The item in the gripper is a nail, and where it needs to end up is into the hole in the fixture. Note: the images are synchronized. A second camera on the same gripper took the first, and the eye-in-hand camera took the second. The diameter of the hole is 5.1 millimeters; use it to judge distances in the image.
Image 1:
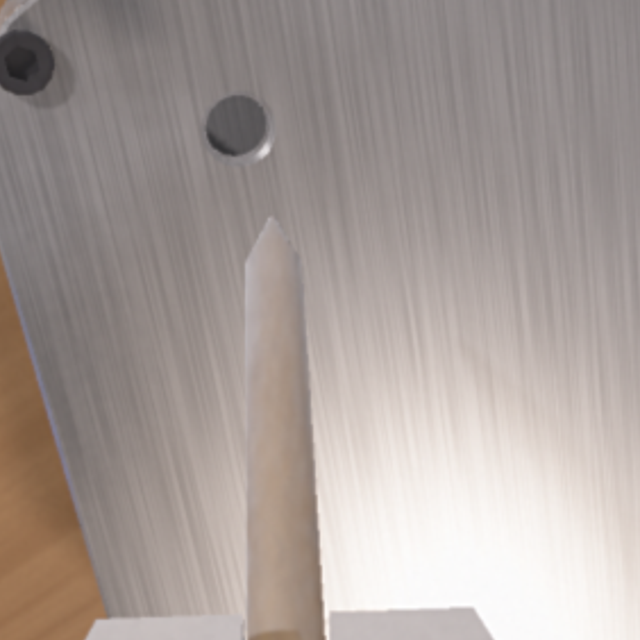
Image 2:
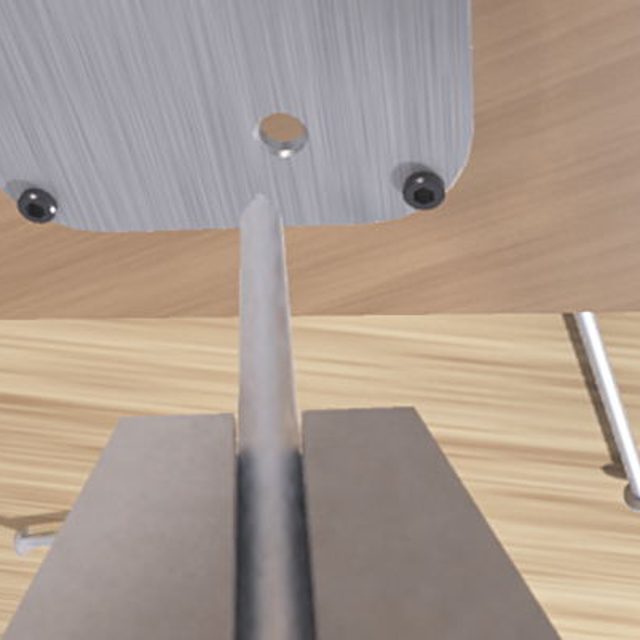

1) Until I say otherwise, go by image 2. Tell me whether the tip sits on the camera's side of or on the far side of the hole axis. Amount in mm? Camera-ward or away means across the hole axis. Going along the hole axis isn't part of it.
3.6 mm to the camera's side
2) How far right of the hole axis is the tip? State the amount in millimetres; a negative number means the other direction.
-0.7
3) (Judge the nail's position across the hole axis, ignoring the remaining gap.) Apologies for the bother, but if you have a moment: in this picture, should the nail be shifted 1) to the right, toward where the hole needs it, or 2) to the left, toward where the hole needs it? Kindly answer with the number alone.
1
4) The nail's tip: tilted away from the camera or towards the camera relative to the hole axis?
away
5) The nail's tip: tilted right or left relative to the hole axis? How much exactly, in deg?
6° left
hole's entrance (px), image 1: (238, 129)
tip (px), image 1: (272, 220)
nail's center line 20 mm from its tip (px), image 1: (278, 413)
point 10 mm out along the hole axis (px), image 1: (259, 155)
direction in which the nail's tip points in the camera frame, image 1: [-0.03, -0.67, 0.74]
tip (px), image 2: (260, 196)
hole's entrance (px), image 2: (280, 134)
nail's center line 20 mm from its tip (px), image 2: (264, 301)
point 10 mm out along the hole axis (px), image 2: (268, 196)
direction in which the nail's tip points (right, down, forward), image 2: [-0.03, -0.46, 0.89]
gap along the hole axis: 14.1 mm
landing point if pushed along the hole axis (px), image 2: (279, 106)
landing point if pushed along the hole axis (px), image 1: (241, 175)
